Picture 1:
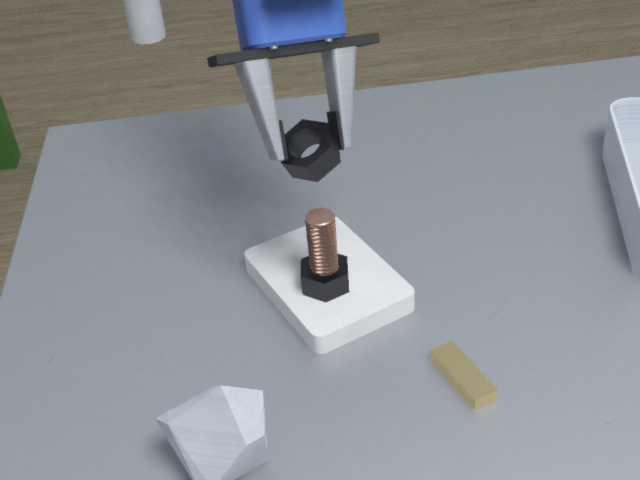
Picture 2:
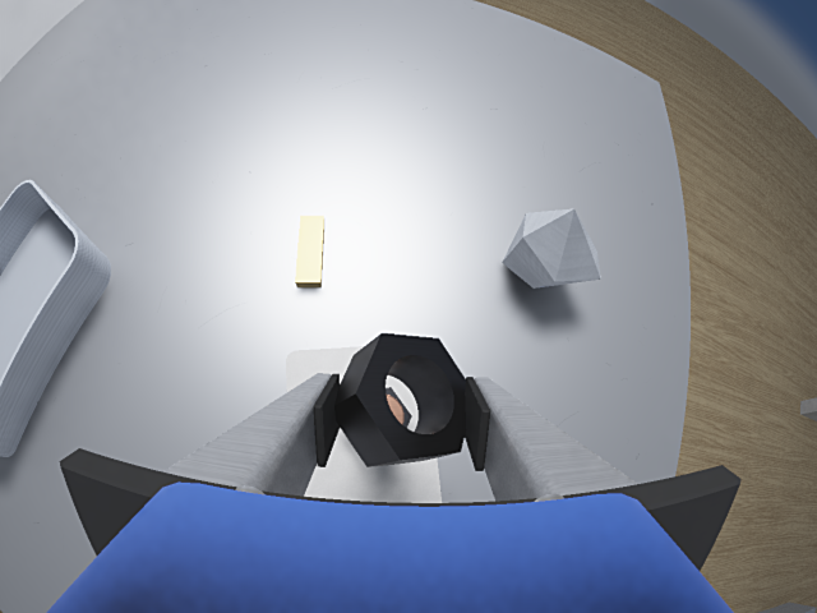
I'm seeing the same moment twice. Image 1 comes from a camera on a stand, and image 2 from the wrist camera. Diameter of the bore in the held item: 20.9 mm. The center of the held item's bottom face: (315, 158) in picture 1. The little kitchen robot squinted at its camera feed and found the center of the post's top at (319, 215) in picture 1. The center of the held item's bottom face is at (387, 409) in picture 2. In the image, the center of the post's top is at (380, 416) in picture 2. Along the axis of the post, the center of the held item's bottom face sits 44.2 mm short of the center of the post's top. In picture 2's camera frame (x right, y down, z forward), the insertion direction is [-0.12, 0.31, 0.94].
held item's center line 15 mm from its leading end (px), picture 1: (305, 144)
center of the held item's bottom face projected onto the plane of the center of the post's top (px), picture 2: (380, 414)
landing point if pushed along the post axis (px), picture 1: (320, 216)
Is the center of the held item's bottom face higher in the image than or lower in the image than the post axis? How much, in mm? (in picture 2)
higher, 0.8 mm
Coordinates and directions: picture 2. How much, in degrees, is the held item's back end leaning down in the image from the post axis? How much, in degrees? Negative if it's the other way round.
-11
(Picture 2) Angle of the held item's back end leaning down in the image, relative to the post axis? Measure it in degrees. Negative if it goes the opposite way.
-11
